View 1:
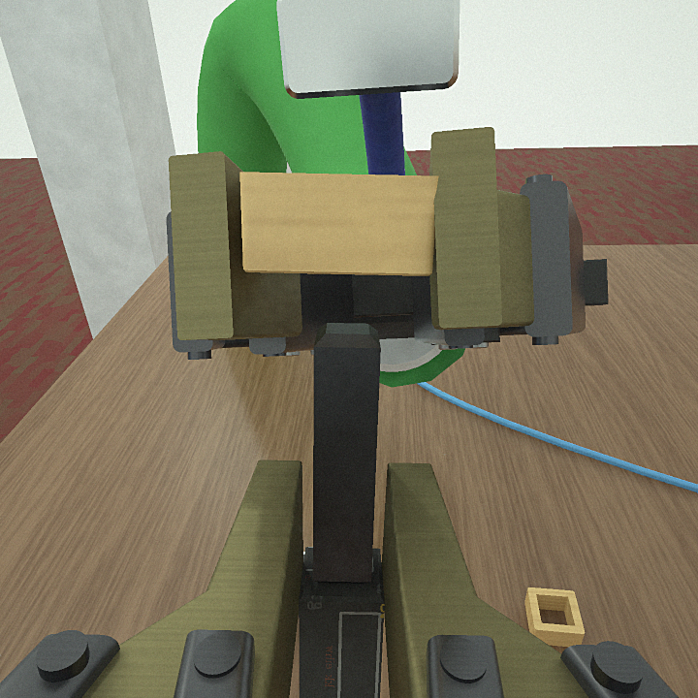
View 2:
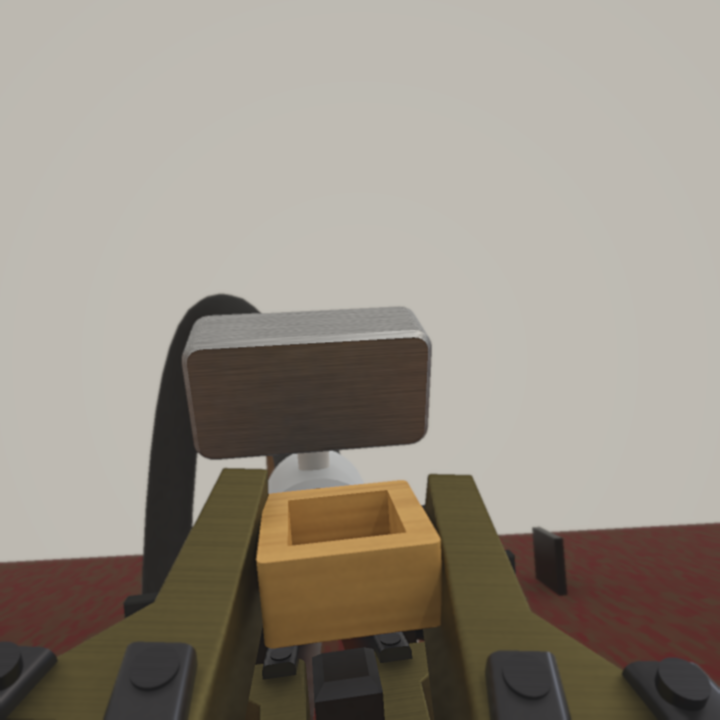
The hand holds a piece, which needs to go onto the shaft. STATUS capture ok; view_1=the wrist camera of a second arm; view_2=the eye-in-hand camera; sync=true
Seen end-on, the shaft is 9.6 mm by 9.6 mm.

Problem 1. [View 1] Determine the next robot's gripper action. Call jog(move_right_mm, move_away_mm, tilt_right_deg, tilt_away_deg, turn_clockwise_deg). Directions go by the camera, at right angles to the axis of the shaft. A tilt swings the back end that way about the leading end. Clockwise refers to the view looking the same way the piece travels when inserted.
jog(1.4, 2.0, 0, 0, 0)

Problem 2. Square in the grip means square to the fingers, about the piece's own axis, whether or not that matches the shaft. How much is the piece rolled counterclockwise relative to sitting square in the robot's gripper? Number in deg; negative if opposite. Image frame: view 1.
6

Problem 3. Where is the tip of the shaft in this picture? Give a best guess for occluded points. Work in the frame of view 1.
(347, 328)

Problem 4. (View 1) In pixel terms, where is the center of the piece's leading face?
(339, 261)

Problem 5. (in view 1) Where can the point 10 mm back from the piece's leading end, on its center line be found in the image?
(340, 187)

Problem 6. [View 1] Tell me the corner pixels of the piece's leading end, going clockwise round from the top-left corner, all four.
(241, 272), (268, 250), (413, 253), (433, 276)

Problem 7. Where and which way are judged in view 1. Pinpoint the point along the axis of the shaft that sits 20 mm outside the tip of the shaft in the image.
(350, 189)

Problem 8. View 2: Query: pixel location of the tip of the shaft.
(344, 664)

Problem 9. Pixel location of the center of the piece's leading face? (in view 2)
(348, 590)

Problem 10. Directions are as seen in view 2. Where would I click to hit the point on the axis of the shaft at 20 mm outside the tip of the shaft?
(334, 534)

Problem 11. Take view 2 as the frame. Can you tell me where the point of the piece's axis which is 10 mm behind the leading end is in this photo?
(343, 525)

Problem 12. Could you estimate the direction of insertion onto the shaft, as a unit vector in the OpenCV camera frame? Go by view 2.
[0.07, 0.99, 0.15]

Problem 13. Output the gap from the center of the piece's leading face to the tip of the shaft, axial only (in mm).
10 mm

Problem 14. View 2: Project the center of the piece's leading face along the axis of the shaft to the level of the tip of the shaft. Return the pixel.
(352, 653)

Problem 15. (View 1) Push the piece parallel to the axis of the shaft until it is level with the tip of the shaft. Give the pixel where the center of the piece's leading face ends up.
(338, 331)

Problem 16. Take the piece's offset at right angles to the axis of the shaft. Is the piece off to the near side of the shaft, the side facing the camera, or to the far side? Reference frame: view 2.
far

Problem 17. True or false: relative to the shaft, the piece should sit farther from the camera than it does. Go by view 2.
False
